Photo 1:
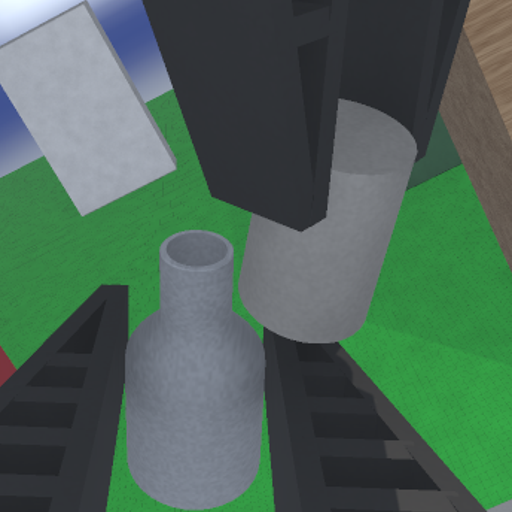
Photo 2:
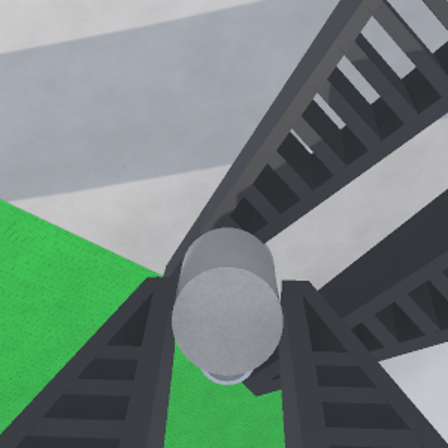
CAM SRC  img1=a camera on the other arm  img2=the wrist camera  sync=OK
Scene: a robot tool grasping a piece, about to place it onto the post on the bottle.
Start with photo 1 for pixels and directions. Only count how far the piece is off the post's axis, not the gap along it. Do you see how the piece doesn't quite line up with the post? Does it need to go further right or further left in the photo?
It needs to go further left.

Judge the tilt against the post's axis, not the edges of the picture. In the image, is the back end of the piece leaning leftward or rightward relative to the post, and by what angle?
Rightward, 7°

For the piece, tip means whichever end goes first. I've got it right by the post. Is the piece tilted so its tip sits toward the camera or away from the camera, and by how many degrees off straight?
Tip away from the camera, 6°

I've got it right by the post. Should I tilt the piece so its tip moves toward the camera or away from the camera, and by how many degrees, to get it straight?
Tip toward the camera, 6°

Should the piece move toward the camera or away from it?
away
